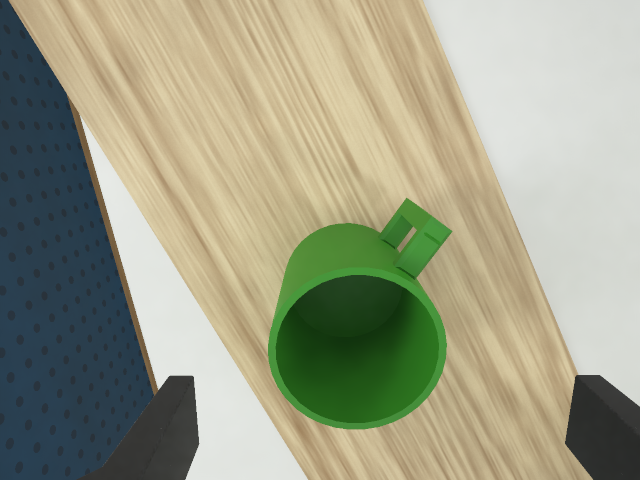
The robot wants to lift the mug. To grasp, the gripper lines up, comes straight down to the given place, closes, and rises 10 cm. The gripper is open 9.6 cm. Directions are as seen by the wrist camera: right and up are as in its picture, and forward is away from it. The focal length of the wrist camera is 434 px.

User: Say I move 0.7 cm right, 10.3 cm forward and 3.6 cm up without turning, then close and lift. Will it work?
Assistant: Yes
